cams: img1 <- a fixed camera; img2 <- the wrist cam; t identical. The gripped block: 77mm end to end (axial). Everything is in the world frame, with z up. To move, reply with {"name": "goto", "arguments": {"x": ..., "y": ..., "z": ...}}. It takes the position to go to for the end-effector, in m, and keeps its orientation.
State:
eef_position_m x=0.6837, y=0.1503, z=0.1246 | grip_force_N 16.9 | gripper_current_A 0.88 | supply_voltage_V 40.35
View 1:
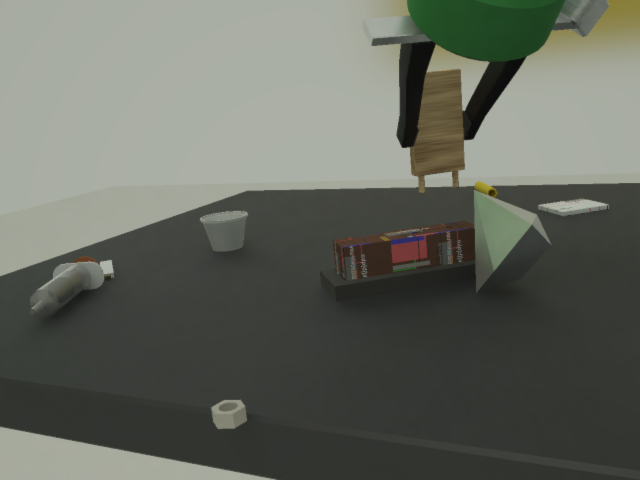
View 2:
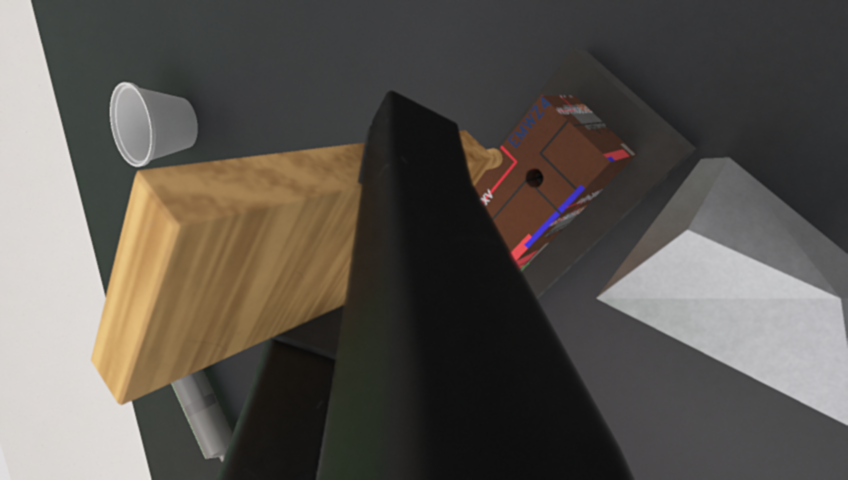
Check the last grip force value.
16.9 N
